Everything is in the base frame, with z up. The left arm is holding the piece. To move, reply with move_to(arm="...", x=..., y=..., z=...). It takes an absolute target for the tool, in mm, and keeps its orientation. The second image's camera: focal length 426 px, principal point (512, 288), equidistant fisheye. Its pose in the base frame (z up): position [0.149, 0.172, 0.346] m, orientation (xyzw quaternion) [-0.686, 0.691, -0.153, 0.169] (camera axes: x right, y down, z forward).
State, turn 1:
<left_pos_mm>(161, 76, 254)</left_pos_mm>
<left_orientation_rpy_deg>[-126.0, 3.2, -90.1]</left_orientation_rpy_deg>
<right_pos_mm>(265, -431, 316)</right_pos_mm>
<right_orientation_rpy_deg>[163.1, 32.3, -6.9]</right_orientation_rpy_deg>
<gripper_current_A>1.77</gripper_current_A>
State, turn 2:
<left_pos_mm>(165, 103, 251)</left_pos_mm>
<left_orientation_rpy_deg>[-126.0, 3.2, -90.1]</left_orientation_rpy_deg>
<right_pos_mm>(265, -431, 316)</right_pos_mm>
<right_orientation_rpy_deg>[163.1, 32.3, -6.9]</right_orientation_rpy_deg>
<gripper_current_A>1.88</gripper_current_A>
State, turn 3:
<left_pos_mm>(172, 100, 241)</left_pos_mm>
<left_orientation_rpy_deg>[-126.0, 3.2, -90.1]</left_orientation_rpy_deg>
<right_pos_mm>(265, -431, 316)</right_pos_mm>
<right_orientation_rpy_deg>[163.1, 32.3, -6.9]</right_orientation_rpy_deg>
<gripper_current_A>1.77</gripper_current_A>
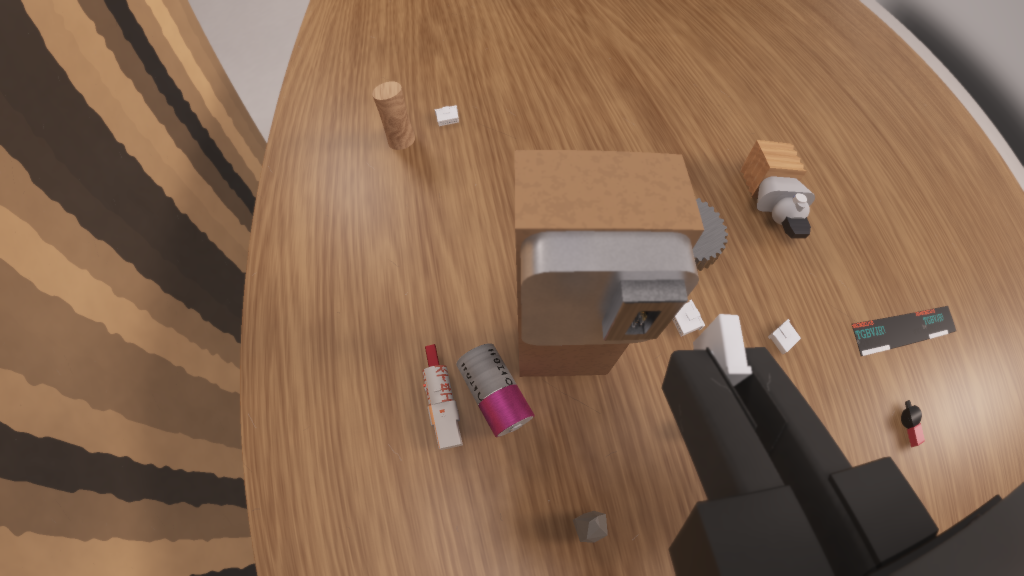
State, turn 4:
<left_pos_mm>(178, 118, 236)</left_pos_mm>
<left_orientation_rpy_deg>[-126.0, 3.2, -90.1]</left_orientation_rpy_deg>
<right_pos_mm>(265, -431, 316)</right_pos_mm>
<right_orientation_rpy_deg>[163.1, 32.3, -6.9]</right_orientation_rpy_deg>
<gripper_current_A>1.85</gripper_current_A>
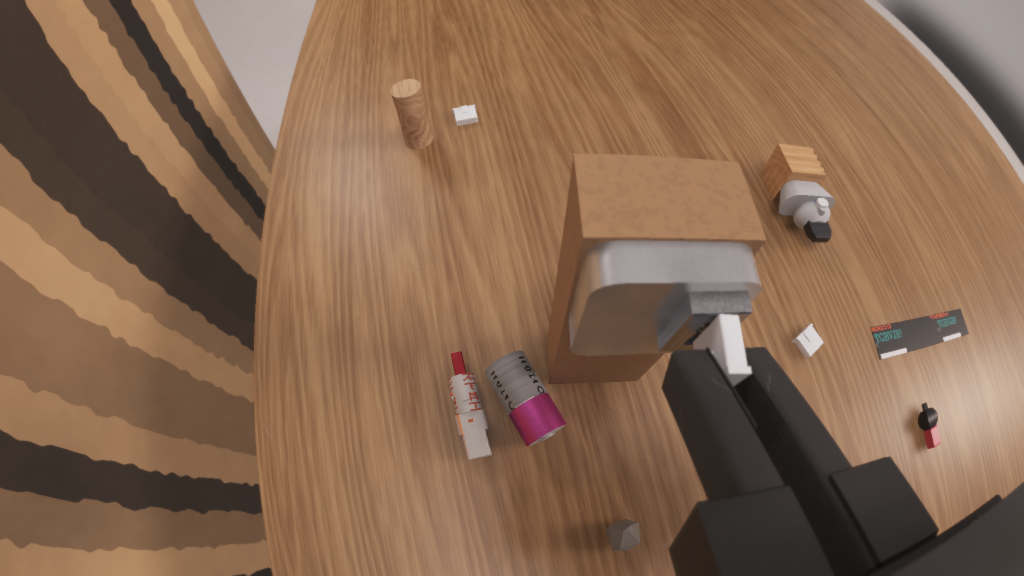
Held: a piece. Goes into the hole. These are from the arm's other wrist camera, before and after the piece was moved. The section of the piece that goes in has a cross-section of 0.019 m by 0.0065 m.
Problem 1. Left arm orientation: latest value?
[-126.0, 3.2, -90.1]
